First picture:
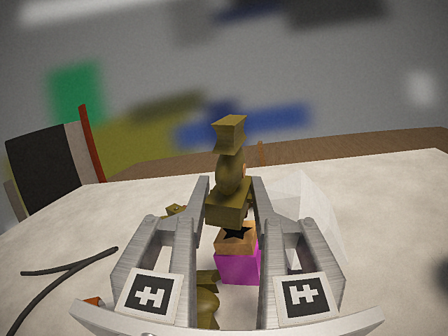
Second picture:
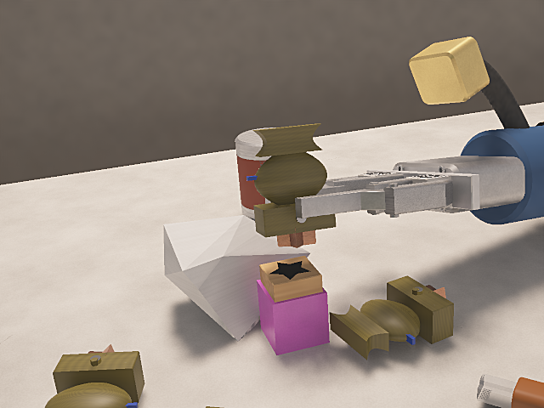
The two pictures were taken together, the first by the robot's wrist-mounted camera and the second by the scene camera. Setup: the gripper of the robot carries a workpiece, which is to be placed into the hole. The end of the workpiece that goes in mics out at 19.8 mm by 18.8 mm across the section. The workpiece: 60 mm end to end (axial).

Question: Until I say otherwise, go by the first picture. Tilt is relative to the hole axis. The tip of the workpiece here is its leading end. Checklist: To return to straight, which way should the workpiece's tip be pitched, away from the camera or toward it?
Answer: The tip should be pitched 7.0° toward the camera.
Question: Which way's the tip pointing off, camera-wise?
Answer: Away from the camera.
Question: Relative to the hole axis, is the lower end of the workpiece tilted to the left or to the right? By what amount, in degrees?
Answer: left, 10.9 degrees
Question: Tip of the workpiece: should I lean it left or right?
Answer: Right.
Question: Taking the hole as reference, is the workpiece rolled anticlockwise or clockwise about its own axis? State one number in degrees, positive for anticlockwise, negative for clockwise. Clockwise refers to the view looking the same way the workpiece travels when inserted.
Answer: -0.4
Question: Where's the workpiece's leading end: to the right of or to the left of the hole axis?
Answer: left
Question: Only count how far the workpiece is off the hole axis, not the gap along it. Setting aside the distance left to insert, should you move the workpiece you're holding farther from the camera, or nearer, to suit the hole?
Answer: Farther
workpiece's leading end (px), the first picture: (230, 218)
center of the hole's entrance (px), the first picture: (236, 231)
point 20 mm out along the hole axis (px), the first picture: (230, 205)
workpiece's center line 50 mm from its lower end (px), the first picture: (231, 138)
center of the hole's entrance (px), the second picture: (289, 269)
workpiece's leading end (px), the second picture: (297, 244)
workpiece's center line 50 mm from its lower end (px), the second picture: (288, 147)
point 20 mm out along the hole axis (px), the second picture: (287, 234)
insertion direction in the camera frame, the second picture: [0.07, 0.93, 0.36]
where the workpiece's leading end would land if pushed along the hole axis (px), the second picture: (298, 267)
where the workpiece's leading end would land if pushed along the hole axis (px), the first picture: (234, 235)
